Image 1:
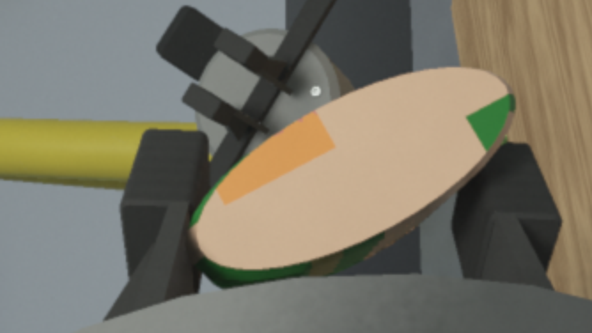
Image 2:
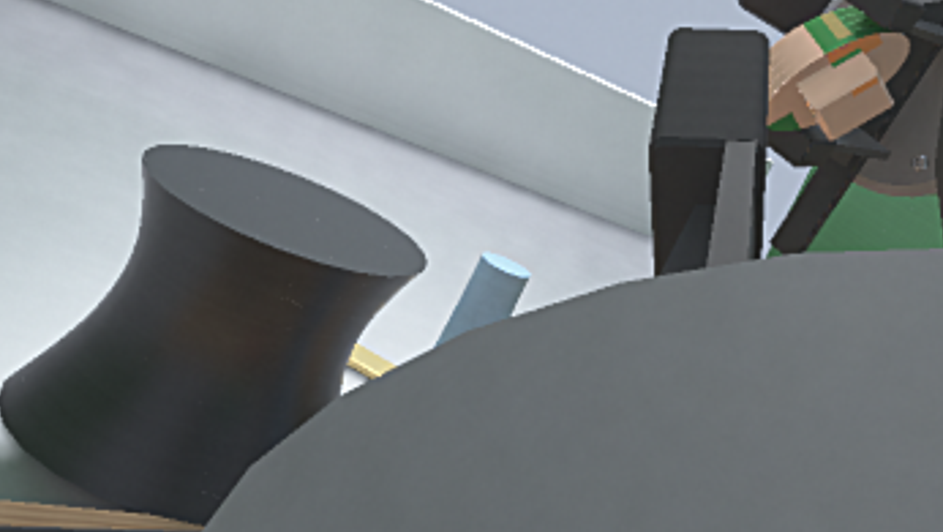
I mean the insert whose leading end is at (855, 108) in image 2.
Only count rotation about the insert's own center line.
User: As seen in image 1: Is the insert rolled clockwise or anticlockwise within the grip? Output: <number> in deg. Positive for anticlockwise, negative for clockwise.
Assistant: +30
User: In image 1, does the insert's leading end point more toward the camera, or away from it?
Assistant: Away
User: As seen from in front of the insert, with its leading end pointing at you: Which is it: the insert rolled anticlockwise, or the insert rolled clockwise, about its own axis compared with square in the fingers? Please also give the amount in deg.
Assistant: 30 deg clockwise
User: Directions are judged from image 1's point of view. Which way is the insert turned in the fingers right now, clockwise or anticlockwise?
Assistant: Anticlockwise
